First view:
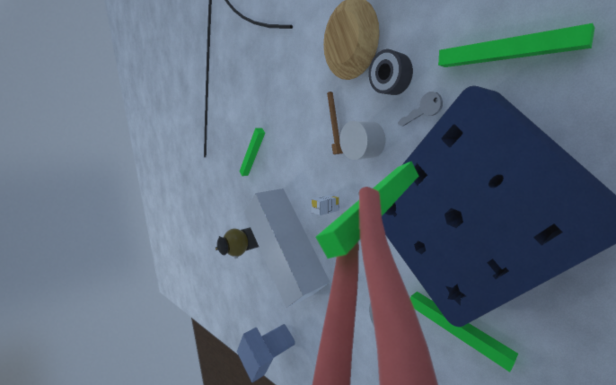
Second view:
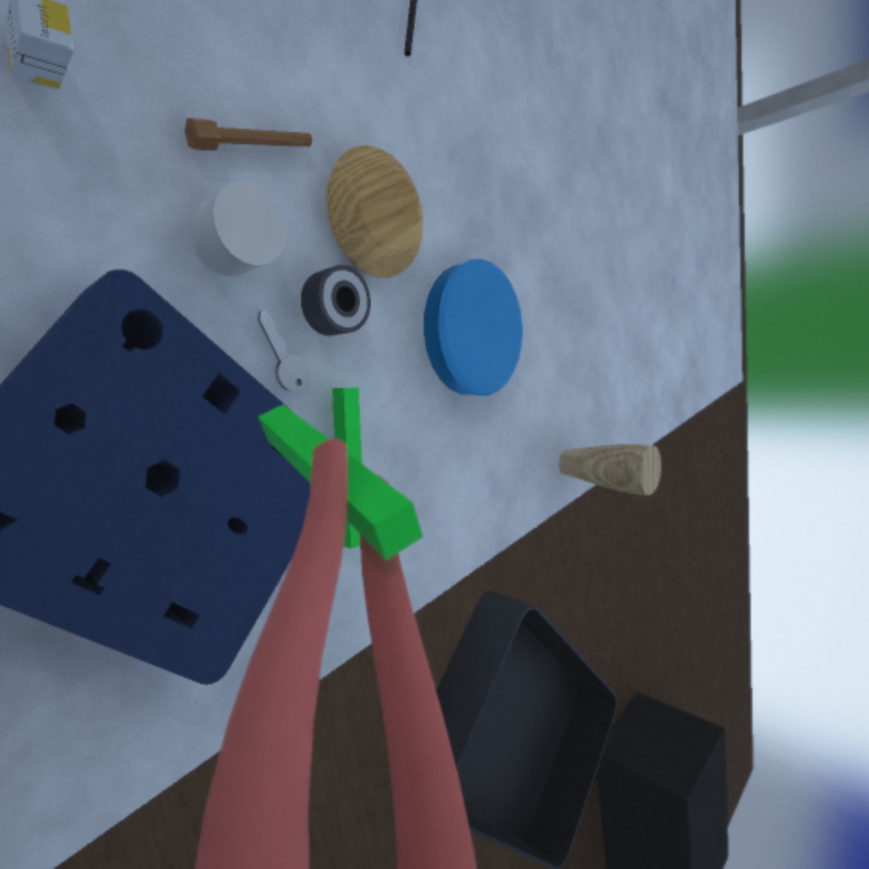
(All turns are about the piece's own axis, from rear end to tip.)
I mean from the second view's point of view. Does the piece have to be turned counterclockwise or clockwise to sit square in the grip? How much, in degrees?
counterclockwise, 25°
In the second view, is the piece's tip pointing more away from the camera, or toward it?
away
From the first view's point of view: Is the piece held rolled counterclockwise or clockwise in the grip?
clockwise
